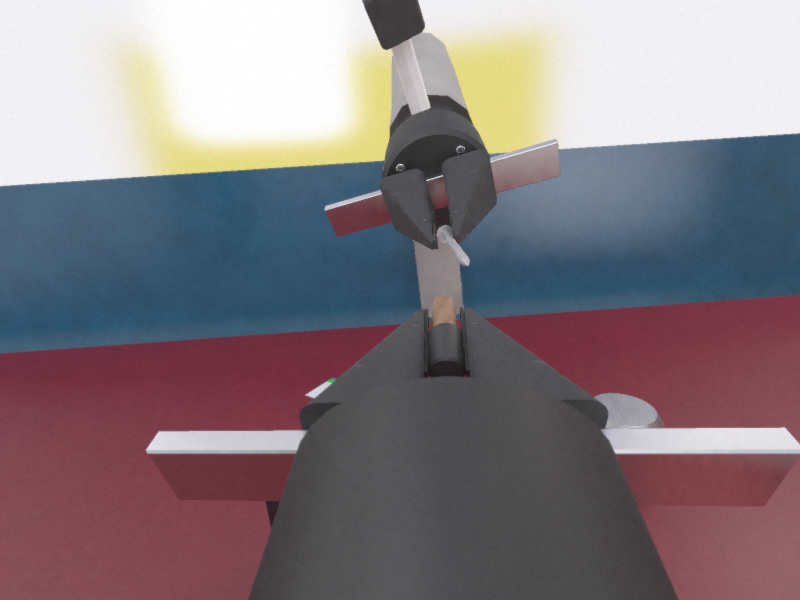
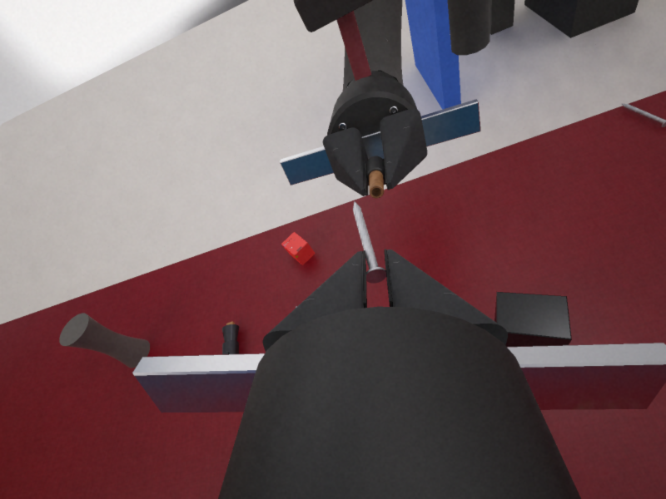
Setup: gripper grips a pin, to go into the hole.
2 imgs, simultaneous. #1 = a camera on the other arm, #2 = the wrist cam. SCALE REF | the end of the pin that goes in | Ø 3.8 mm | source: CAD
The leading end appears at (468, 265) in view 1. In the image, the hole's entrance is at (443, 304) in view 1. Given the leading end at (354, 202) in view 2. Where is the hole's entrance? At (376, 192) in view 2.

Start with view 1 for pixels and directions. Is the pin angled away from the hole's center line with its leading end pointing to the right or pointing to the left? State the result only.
right

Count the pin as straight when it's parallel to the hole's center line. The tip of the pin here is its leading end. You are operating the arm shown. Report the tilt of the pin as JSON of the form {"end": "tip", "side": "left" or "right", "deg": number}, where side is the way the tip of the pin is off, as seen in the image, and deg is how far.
{"end": "tip", "side": "right", "deg": 10}

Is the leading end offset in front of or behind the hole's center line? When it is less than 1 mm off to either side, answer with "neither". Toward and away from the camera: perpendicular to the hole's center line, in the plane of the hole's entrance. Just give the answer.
in front

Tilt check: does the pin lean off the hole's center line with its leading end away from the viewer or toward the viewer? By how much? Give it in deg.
toward, 9°

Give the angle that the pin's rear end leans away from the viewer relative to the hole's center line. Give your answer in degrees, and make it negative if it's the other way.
9
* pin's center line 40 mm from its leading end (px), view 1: (447, 237)
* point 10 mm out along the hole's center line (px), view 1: (443, 289)
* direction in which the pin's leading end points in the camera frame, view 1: [0.09, 0.39, -0.92]
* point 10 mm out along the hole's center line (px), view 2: (376, 202)
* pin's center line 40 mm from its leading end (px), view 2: (371, 261)
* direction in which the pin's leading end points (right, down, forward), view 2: [-0.13, -0.70, 0.71]
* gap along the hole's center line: 15.5 mm
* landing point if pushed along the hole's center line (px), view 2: (355, 186)
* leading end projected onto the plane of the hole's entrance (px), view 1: (471, 287)

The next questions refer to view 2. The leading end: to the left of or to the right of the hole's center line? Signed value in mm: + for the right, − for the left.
-10.9

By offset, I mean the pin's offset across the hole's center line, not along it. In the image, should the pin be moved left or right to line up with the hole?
Right
